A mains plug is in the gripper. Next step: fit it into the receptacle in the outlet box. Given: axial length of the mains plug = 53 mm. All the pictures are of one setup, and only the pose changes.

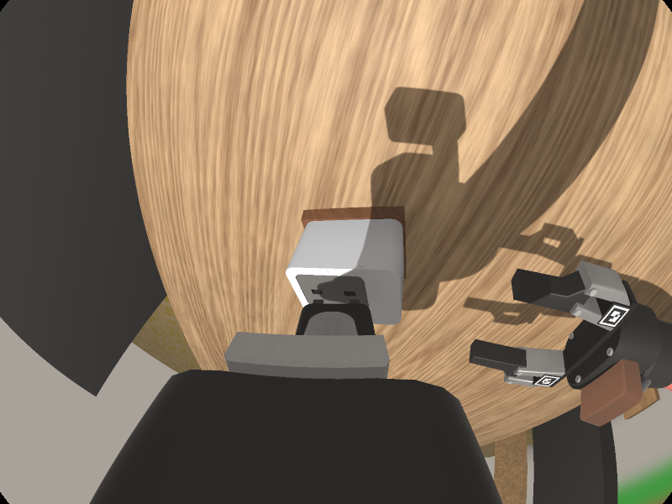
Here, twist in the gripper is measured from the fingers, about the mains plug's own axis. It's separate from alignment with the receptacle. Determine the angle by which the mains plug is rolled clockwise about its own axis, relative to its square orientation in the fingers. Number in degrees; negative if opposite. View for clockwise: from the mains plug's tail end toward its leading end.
0
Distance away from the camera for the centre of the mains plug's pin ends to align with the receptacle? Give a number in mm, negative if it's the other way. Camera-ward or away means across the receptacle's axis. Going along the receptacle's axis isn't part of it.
1.4
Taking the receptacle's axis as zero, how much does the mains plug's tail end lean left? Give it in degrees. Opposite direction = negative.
-6
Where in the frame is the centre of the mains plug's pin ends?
(336, 302)
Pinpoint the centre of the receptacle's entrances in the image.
(333, 292)

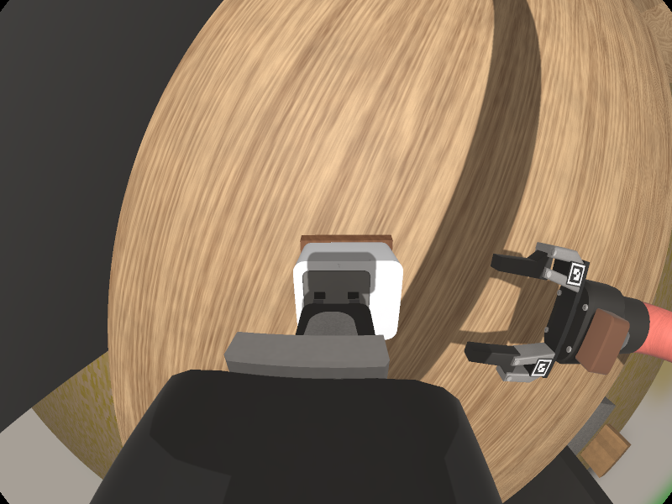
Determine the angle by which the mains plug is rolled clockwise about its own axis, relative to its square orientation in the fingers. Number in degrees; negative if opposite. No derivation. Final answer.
0
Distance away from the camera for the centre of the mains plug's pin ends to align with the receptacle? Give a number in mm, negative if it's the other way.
0.0
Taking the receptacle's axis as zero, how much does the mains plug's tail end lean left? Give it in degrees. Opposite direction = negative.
0
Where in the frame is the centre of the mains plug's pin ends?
(336, 302)
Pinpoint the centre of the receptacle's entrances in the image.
(336, 295)

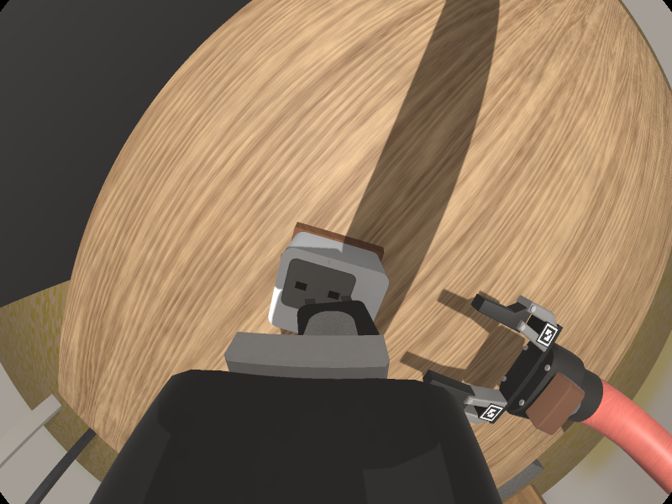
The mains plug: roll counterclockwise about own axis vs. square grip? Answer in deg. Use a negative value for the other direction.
0
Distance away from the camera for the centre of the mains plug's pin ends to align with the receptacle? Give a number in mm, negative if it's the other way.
-1.2
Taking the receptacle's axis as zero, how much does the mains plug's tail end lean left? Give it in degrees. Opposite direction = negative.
-10
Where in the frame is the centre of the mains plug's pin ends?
(327, 299)
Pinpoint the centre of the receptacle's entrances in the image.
(317, 290)

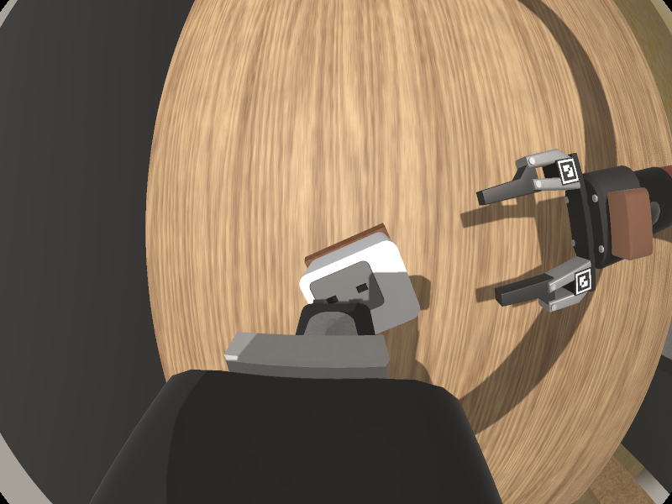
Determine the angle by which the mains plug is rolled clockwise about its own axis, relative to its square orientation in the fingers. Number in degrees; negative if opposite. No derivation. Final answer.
0
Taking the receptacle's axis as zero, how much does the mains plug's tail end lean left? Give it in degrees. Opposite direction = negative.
-3
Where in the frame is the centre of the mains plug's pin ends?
(336, 302)
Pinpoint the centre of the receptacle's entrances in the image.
(347, 294)
